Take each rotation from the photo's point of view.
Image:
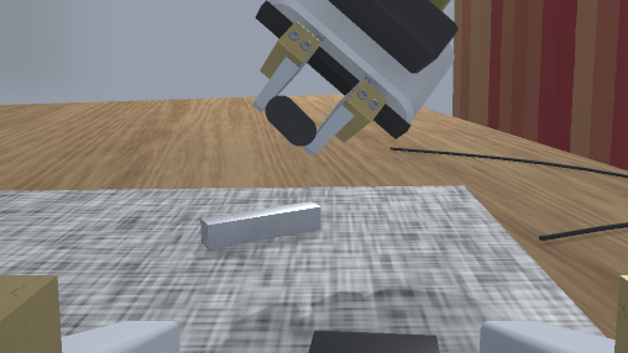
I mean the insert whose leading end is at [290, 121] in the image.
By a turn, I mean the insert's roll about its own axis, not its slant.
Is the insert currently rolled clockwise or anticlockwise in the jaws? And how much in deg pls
Clockwise, 4 degrees
